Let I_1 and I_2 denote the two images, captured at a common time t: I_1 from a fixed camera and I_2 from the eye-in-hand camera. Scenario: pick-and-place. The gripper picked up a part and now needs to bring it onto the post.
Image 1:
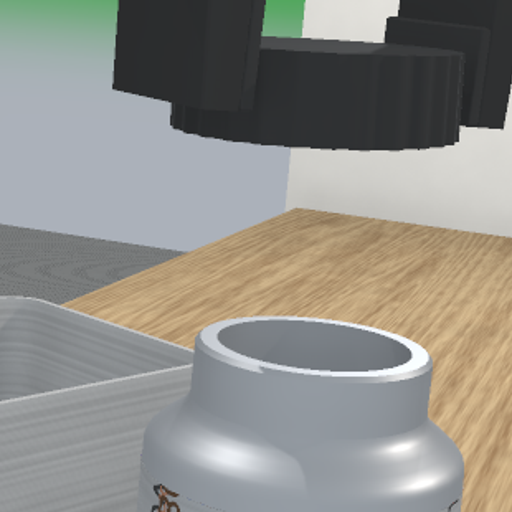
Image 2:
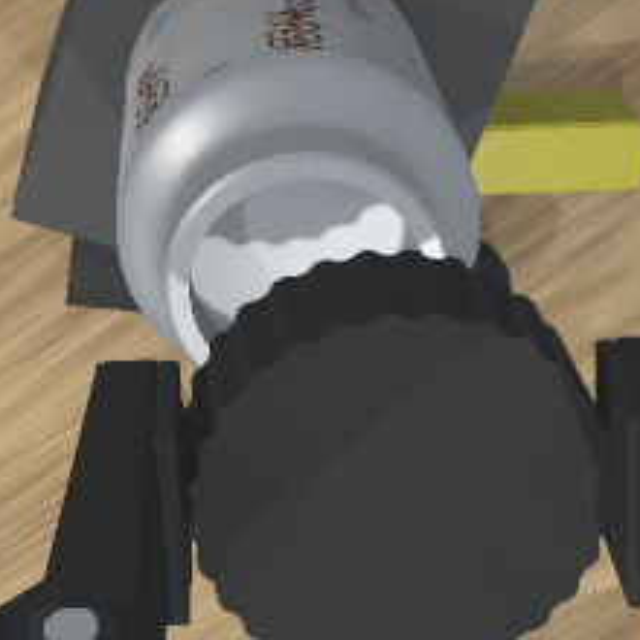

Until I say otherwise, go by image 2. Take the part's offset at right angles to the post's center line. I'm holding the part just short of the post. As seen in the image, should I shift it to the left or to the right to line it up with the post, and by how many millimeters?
To the left, 5.7 mm

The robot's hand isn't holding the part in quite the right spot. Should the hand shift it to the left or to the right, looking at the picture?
It should shift it to the left.

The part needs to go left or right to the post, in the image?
Left

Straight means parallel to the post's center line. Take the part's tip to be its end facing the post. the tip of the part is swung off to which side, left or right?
left
